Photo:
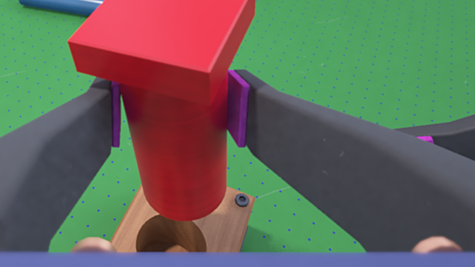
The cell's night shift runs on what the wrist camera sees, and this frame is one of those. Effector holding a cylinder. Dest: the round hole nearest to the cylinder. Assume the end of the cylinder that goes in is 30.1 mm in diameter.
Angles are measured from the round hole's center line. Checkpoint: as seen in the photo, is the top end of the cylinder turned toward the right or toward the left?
left

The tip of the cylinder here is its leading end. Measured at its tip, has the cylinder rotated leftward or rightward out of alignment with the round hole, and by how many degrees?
Rightward, 8°

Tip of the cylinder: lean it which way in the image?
Left

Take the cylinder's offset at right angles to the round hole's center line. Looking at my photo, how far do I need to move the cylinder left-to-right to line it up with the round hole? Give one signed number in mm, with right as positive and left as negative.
-1.3 mm

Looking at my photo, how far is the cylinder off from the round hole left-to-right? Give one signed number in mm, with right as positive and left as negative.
+1.3 mm

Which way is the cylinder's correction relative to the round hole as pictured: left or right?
Left

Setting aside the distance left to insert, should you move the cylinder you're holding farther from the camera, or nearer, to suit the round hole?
Nearer

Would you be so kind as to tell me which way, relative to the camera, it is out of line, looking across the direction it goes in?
Away from the camera
